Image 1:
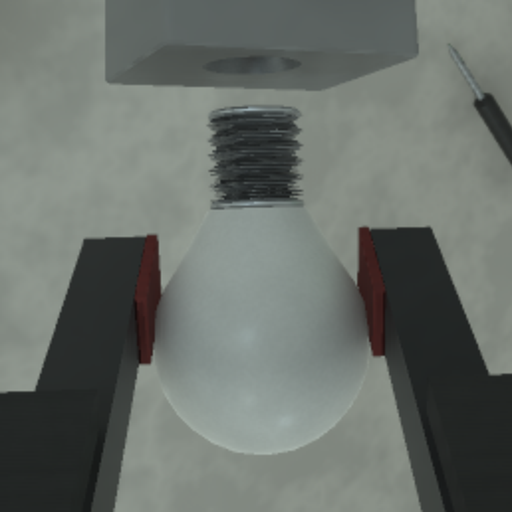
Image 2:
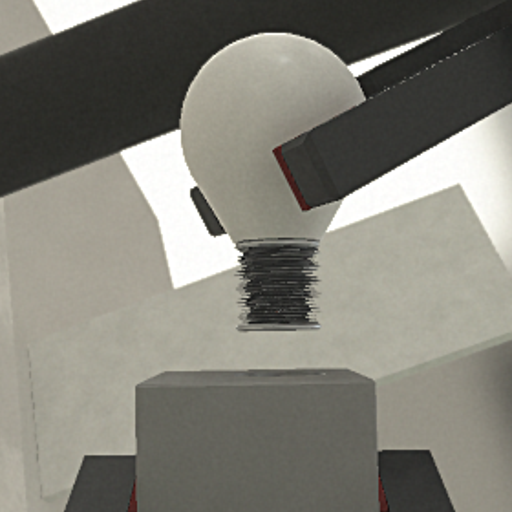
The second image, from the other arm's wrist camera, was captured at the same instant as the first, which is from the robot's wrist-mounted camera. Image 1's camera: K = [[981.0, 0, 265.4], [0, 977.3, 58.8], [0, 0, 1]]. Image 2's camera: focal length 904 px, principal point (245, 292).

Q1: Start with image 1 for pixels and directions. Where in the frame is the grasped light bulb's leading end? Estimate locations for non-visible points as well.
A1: (254, 111)
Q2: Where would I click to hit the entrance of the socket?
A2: (251, 65)
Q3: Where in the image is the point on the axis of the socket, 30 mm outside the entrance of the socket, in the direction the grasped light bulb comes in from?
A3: (257, 237)
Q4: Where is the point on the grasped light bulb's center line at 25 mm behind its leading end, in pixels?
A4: (258, 256)
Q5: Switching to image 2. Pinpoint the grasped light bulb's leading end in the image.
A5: (278, 330)
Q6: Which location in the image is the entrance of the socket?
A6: (279, 373)
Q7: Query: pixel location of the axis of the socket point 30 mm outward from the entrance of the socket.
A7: (275, 217)
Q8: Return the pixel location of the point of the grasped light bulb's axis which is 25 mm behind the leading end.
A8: (276, 200)
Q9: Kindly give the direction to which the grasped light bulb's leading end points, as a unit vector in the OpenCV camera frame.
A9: [0.02, 1.00, -0.04]
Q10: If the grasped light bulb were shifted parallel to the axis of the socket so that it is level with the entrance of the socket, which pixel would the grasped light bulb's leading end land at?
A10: (279, 373)
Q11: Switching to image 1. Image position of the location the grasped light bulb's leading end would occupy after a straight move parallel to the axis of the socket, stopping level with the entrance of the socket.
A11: (252, 65)
